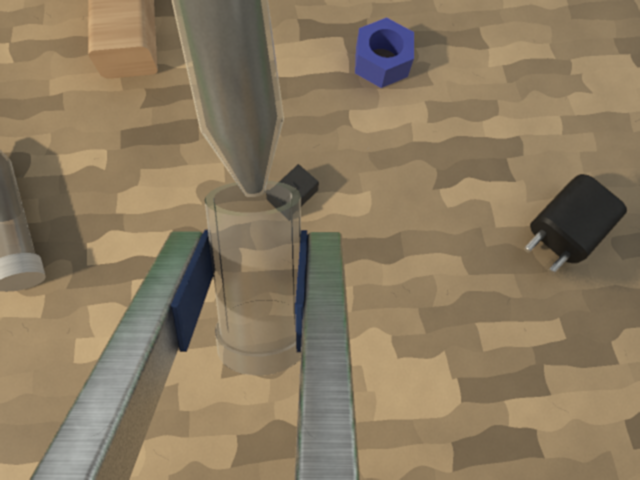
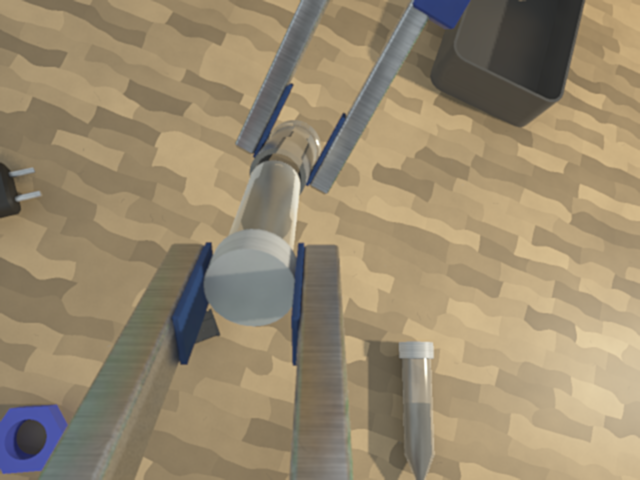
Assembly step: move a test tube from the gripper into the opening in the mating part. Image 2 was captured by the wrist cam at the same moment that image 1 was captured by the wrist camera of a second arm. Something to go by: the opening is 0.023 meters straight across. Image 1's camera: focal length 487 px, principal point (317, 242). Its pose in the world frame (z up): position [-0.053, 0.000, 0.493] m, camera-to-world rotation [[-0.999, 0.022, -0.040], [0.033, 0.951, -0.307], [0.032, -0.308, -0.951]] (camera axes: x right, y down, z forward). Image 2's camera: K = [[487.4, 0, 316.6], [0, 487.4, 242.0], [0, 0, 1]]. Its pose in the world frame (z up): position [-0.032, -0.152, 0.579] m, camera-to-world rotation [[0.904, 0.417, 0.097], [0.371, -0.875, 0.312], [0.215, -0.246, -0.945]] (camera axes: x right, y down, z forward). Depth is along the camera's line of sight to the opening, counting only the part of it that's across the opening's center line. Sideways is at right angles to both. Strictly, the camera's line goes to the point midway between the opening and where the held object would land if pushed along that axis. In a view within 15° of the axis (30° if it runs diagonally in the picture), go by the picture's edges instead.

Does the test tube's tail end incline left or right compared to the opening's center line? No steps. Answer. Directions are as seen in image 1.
Left

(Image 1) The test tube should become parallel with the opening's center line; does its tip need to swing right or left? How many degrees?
6 degrees left

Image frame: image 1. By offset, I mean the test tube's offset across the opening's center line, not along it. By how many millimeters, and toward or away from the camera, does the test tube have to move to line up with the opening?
4.7 mm away from the camera.

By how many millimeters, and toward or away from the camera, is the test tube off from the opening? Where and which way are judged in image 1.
4.7 mm toward the camera.
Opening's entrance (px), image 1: (253, 196)
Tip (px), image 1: (254, 193)
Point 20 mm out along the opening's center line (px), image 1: (248, 129)
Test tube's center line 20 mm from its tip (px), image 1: (242, 123)
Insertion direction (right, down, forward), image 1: [0.00, 0.89, 0.46]
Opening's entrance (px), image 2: (277, 176)
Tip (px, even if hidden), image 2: (278, 169)
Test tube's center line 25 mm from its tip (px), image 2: (273, 189)
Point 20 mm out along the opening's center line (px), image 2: (269, 191)
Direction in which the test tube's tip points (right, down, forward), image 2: [0.01, -0.47, 0.88]
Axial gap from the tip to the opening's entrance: 2.9 mm
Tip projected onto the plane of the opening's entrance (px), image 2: (279, 167)
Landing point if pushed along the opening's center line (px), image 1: (255, 202)

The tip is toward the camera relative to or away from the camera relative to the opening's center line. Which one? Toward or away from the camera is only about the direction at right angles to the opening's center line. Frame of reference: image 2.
Toward

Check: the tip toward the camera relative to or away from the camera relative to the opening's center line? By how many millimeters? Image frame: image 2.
4.5 mm toward
